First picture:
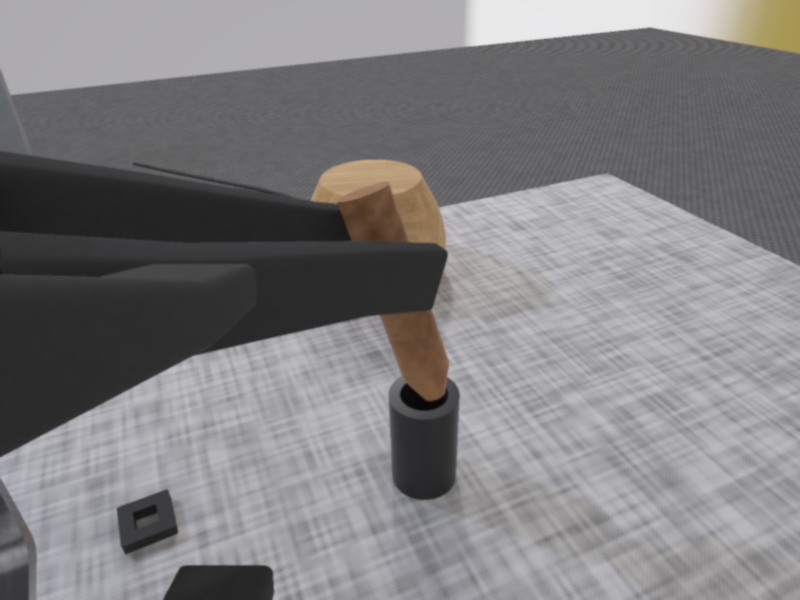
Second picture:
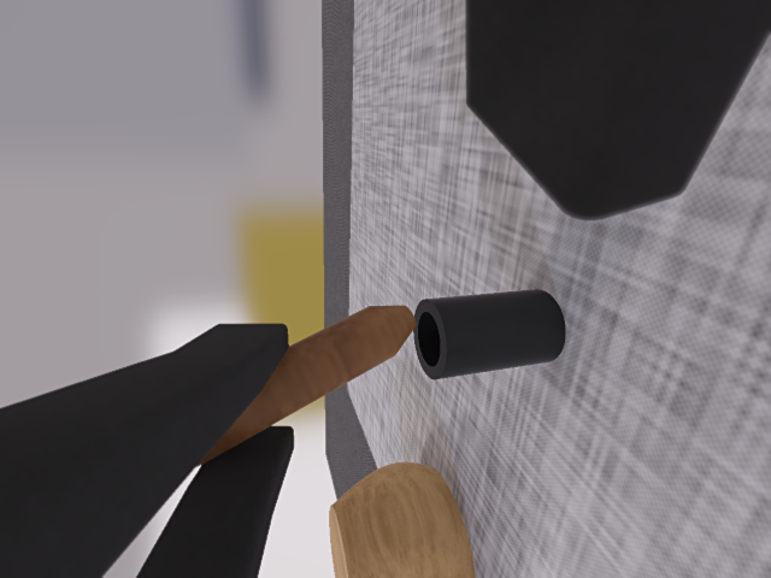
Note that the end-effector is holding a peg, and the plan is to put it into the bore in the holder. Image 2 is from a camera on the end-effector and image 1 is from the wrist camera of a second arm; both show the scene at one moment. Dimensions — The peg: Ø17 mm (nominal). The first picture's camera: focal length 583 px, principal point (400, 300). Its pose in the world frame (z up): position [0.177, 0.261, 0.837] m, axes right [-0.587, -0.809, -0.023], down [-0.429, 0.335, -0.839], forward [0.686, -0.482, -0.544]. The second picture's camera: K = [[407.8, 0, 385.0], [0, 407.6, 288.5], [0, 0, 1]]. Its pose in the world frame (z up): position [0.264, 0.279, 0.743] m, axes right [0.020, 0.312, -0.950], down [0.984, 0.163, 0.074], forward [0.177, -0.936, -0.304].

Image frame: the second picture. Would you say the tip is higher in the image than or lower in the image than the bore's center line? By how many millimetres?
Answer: 7.9 mm higher
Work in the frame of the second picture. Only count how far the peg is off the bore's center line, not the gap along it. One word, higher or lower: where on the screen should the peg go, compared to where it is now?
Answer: lower
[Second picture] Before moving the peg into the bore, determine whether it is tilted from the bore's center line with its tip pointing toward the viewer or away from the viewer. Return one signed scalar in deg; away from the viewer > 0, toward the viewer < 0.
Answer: +1.0
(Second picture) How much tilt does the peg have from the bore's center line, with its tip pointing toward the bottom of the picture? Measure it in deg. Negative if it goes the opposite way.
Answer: -20.7
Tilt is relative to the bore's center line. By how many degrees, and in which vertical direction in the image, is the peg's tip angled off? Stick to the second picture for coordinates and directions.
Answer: 20.7° up
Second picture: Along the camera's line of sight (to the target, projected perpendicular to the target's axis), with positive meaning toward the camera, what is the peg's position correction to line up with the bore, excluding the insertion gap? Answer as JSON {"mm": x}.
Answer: {"mm": -4.9}
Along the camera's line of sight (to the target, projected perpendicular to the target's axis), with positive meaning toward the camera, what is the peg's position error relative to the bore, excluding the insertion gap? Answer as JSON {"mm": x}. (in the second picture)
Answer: {"mm": 4.9}
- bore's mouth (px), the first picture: (424, 393)
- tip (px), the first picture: (434, 394)
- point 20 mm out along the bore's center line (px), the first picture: (423, 351)
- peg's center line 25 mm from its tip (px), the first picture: (412, 331)
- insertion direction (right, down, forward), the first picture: [0.02, 0.84, 0.54]
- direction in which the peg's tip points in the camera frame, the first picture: [0.31, 0.89, 0.34]
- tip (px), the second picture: (409, 316)
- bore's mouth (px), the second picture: (428, 339)
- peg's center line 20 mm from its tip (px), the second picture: (353, 346)
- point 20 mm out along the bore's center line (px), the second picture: (369, 346)
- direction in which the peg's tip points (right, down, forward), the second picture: [0.84, -0.42, 0.34]
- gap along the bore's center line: 7.6 mm
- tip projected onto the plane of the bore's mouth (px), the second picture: (431, 314)
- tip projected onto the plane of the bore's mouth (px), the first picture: (434, 410)
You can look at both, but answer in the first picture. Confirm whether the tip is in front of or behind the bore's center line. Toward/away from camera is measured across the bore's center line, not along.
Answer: in front
